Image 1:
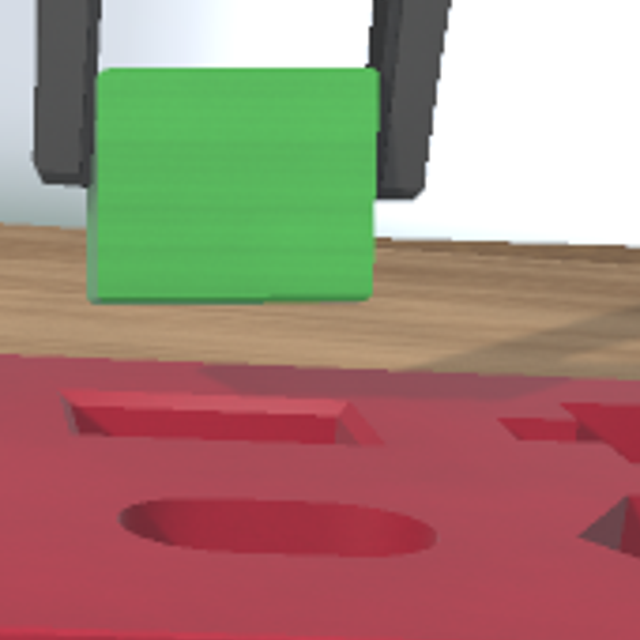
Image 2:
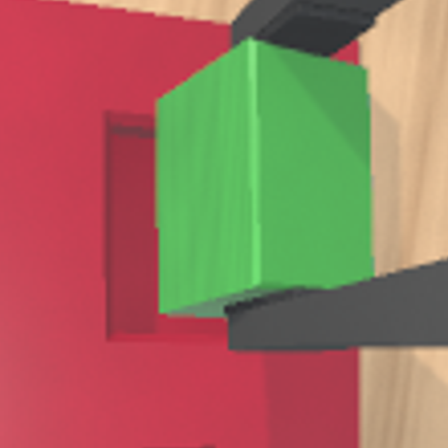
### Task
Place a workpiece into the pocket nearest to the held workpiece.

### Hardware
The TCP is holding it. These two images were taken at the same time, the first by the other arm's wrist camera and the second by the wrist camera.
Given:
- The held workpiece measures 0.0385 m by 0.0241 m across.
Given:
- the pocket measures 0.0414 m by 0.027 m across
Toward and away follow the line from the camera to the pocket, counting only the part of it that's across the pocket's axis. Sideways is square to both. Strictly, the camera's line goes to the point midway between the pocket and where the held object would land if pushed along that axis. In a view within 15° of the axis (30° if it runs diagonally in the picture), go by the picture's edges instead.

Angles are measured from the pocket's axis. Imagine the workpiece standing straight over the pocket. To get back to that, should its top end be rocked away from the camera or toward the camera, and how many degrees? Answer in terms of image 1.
Toward the camera, 10 degrees.
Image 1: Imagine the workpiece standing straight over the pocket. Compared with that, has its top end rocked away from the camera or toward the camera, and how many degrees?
Away from the camera, 10 degrees.
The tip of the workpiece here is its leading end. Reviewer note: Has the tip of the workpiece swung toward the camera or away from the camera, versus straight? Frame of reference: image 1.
The tip has swung 10° toward the camera.
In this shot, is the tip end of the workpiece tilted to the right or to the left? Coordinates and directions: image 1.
It's tilted to the right.
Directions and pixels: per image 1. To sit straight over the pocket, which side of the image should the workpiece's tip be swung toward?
Left
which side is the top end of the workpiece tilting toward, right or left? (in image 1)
left
